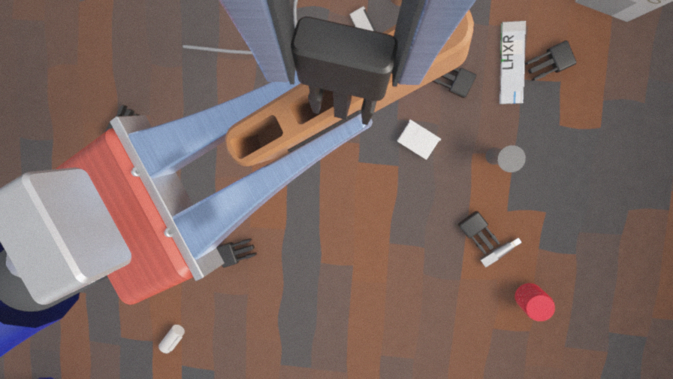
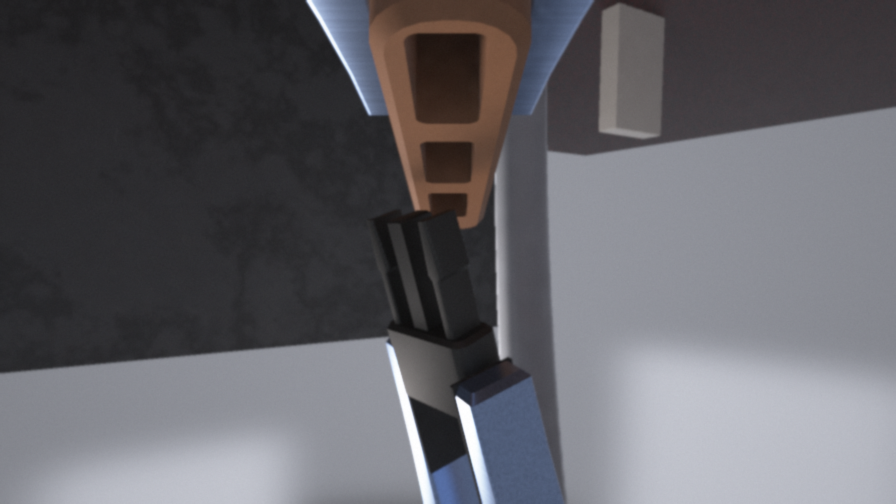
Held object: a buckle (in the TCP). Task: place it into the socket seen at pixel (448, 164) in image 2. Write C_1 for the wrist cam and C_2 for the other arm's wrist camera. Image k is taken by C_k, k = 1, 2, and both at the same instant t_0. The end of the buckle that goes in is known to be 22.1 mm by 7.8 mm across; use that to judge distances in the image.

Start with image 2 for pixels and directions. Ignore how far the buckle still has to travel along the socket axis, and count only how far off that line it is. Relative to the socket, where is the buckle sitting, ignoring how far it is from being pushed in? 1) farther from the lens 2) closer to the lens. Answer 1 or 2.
1

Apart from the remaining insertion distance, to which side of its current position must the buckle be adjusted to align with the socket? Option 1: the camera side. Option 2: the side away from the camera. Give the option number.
1

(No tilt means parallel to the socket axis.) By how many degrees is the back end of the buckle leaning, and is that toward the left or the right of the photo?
14°, toward the right.

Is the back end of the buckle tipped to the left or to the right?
right

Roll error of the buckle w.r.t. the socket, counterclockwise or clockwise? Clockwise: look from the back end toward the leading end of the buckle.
clockwise

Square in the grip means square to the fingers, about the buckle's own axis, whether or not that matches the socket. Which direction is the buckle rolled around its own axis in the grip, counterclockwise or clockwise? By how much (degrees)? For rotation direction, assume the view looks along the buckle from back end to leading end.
13 degrees clockwise

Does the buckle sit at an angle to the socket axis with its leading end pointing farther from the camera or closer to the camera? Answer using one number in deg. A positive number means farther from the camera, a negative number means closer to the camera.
-24

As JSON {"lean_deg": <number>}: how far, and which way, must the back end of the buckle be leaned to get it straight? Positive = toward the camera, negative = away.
{"lean_deg": 24}

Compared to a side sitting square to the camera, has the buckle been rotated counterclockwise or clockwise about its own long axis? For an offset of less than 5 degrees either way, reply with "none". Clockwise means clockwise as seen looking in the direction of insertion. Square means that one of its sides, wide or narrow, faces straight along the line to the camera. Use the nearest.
clockwise

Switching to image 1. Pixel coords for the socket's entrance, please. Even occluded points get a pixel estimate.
x=319, y=100

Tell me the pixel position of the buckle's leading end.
x=342, y=108

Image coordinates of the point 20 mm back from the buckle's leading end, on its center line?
x=343, y=83

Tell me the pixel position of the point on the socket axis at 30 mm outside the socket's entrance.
x=286, y=99

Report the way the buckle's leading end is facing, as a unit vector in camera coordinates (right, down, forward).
[0.00, 0.18, 0.98]

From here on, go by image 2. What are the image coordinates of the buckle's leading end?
x=408, y=215

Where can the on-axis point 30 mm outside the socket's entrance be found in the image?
x=448, y=329

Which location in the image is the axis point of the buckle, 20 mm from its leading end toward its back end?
x=431, y=307

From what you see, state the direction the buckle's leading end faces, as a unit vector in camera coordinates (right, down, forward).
[-0.22, -0.94, -0.26]

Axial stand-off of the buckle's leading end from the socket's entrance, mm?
7.4 mm

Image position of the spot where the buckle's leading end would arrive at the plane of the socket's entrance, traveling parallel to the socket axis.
x=409, y=179

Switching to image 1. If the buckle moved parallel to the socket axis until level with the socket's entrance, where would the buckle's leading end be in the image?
x=348, y=108

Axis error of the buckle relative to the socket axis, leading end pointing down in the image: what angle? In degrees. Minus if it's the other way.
23

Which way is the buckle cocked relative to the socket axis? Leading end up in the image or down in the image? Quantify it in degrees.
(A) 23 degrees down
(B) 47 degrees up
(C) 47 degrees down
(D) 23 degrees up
A
